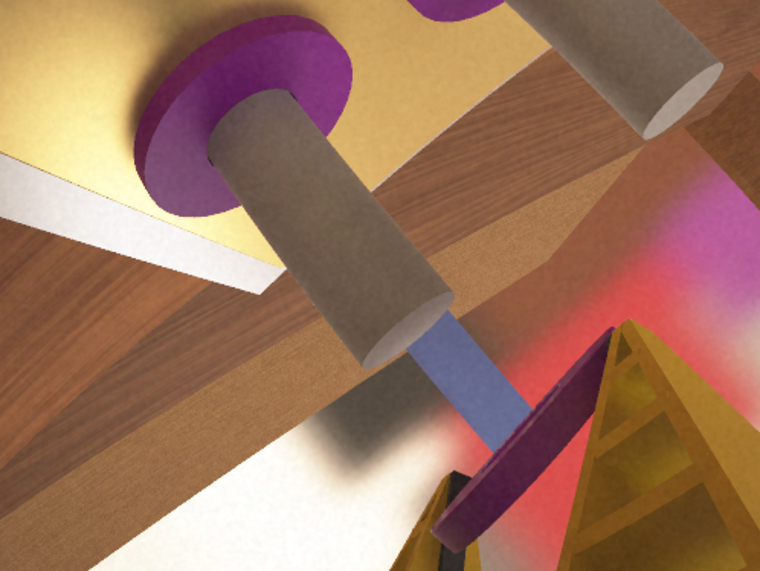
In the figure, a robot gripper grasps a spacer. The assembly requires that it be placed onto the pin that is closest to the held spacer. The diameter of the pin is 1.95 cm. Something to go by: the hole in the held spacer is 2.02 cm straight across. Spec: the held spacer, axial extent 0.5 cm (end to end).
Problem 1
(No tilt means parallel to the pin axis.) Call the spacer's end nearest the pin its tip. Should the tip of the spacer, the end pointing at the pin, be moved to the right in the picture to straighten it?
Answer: Yes
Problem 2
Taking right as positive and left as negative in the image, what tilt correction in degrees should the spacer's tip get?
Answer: 8°
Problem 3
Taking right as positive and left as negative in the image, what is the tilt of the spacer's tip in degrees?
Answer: -8°
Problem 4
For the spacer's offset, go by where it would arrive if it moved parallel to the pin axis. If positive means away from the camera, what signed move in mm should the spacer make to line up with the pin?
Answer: -3.5 mm
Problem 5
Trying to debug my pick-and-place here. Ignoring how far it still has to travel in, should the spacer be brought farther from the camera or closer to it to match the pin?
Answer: Closer
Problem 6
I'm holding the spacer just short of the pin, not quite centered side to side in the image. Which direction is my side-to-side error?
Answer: Rightward.
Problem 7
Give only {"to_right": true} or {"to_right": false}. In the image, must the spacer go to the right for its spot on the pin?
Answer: {"to_right": false}
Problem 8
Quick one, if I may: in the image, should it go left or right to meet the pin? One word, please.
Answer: left
